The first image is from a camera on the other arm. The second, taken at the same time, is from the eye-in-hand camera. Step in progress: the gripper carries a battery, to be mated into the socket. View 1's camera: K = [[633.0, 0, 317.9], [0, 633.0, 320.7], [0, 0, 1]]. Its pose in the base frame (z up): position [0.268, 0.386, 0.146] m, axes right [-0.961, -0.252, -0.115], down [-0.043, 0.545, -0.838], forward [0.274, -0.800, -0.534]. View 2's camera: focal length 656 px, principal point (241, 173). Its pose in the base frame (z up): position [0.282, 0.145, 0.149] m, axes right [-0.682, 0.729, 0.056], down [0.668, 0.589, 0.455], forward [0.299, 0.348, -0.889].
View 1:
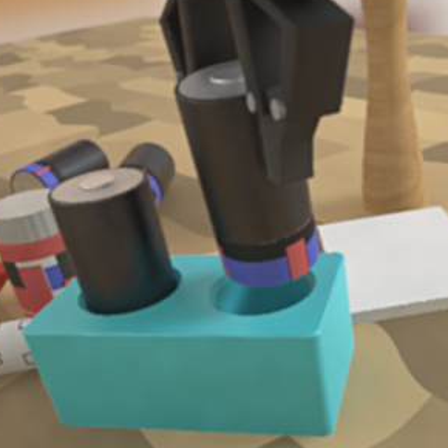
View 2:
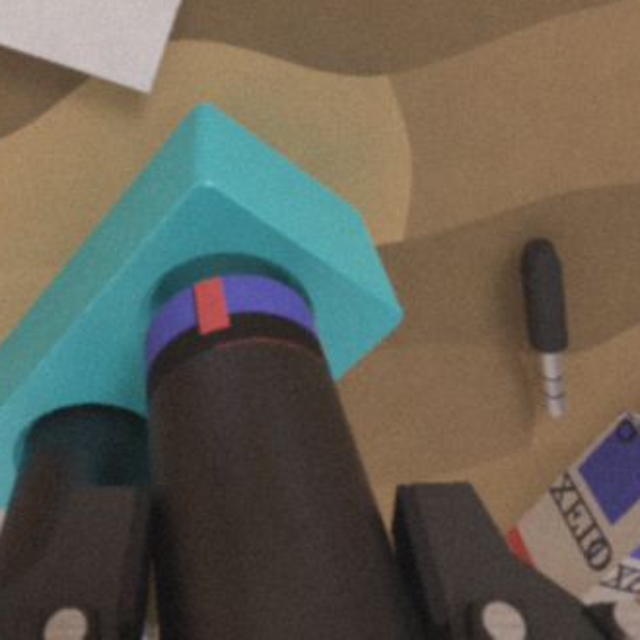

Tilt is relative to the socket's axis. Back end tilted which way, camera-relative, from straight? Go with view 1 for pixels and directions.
Toward the camera.
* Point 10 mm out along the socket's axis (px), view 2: (228, 360)
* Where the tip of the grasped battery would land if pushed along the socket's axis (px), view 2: (227, 308)
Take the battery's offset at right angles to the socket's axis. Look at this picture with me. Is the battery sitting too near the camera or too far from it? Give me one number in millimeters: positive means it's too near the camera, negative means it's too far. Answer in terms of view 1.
-1 mm
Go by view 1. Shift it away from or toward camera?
Toward
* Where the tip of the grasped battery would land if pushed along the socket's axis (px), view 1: (275, 282)
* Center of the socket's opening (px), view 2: (226, 326)
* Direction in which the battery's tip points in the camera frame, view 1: [0.14, 0.76, 0.64]
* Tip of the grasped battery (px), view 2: (229, 339)
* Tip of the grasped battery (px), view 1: (271, 258)
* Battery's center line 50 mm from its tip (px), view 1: (239, 116)
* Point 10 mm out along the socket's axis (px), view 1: (257, 261)
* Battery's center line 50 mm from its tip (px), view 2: (284, 621)
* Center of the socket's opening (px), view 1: (262, 286)
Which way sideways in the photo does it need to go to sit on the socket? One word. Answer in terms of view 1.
left
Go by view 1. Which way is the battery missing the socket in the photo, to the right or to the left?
It's missing it to the right.
